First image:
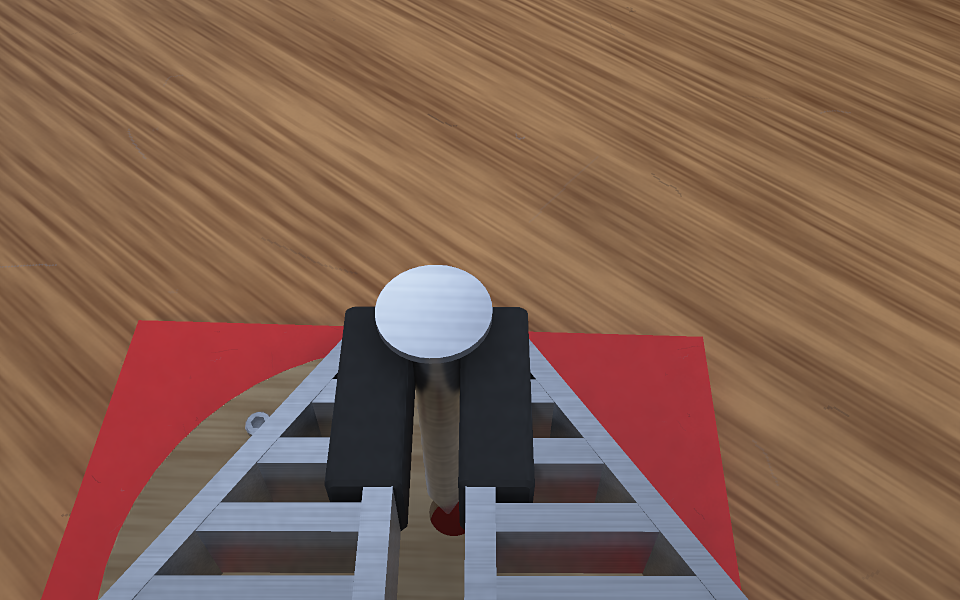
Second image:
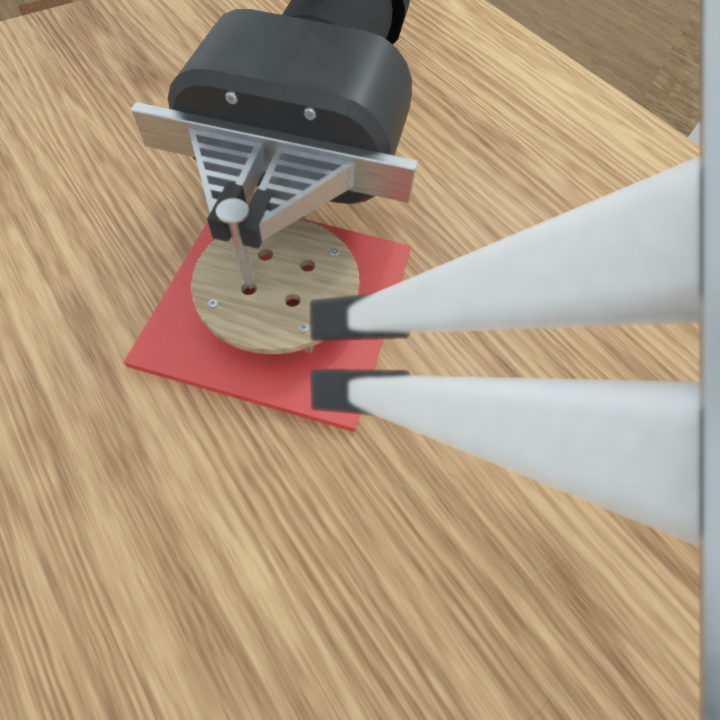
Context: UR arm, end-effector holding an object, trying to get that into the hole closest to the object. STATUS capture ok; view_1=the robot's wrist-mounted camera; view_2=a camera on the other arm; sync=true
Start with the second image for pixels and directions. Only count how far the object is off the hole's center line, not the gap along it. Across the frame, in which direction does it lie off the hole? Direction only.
right
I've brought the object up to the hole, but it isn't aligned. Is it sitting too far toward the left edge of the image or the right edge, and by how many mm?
The right edge, 0.8 mm
